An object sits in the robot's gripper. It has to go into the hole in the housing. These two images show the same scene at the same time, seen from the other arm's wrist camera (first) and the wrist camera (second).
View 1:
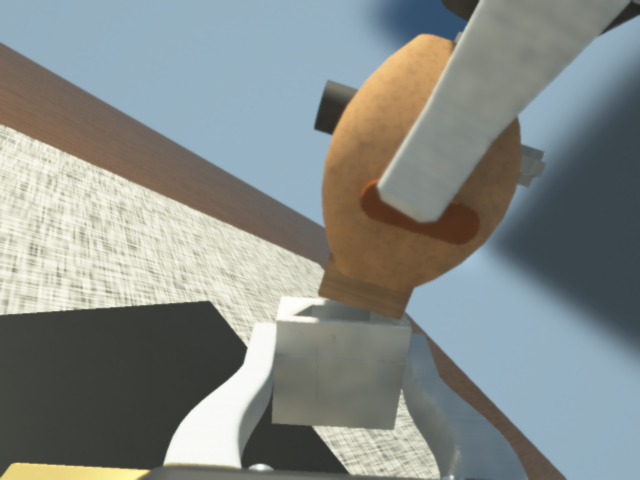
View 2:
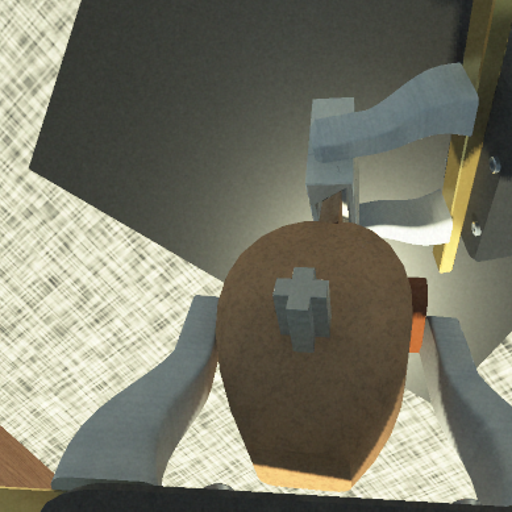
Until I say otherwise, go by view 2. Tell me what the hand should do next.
Swing the object's rear end 3.4° right and 12.2° away from the camera, pivoting on its tip. Move the object 4.3 mm away from the camera. Then slide it straight in.

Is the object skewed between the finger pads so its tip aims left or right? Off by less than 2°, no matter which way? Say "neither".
Right

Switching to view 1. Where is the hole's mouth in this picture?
[343, 310]

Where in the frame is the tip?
[358, 304]

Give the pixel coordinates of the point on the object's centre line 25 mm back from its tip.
[386, 226]

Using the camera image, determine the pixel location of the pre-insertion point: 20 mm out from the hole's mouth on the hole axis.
[349, 248]

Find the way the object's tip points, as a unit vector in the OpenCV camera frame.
[-0.29, 0.92, 0.25]

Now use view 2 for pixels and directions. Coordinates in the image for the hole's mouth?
[334, 221]

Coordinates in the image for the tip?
[333, 220]

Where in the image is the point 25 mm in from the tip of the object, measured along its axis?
[325, 284]

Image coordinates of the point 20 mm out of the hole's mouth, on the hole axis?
[332, 277]

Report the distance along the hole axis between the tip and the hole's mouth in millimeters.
2.7 mm

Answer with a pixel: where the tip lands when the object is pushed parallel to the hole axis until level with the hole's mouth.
[333, 213]

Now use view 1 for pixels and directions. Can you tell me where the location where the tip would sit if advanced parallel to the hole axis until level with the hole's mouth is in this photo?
[357, 312]

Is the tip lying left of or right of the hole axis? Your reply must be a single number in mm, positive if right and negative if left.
4.2

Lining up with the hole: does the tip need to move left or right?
Left
